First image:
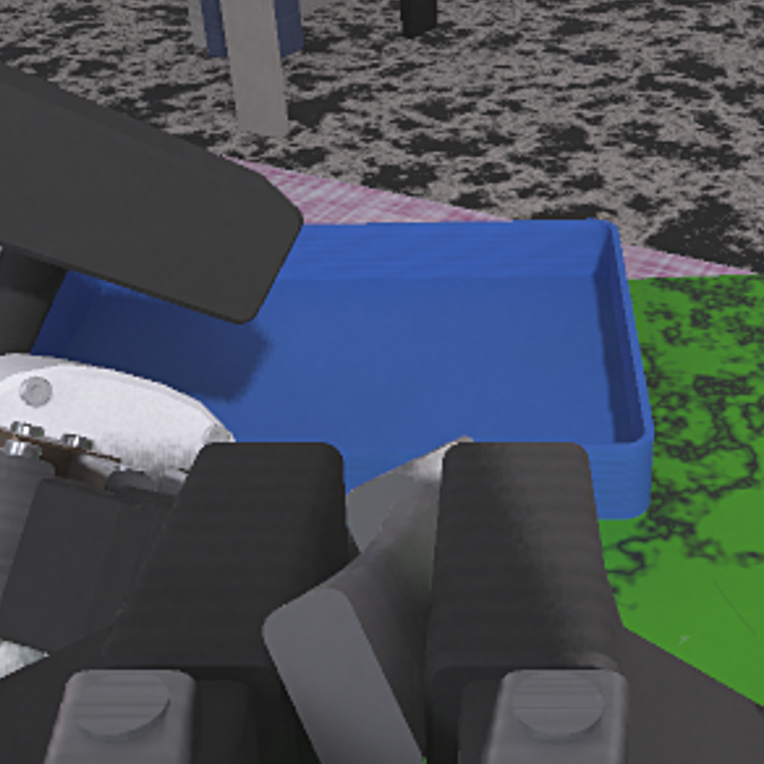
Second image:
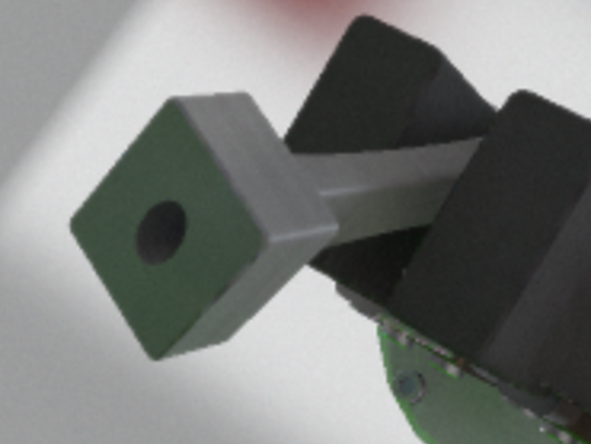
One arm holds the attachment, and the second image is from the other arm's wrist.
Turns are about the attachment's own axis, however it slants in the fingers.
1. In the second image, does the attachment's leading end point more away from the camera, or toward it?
Toward
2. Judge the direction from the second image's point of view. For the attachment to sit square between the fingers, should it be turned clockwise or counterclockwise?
Counterclockwise
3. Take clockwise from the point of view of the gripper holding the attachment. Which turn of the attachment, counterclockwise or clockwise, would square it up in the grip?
Clockwise
